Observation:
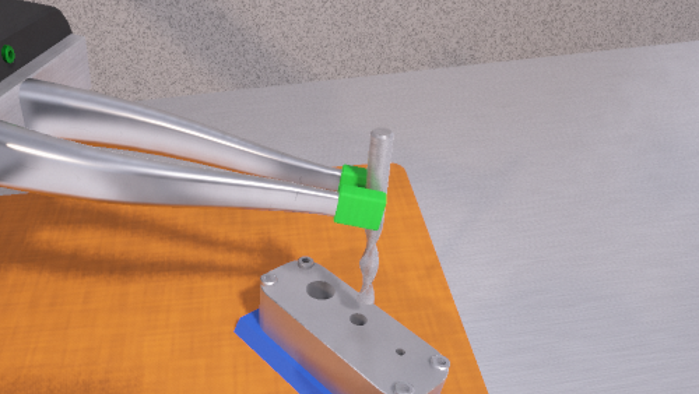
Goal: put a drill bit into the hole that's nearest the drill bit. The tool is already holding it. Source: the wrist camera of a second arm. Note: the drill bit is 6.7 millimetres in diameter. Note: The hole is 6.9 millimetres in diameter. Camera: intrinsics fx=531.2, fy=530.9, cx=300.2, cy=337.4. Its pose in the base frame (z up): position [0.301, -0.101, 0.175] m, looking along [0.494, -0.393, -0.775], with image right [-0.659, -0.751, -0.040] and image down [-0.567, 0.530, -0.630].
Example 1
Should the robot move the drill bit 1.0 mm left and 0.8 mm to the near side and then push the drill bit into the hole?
Not yet. Tilt the drill bit's rear end 5° right, pivoting on its leading end. Then make that move, and guide it straight in.
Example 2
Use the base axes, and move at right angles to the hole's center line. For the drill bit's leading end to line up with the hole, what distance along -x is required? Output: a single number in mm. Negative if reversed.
-0.3
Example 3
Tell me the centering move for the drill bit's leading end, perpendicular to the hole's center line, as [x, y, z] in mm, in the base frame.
[0.3, 1.3, 0.2]
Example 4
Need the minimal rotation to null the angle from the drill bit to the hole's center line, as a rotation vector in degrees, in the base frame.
[4, -4, -1]
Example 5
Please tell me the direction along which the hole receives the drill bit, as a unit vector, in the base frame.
[0.00, 0.16, -0.99]
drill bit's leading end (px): (365, 301)
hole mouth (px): (358, 319)
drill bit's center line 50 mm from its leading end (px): (377, 175)
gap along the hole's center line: 8.5 mm
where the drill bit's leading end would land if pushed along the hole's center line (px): (361, 318)
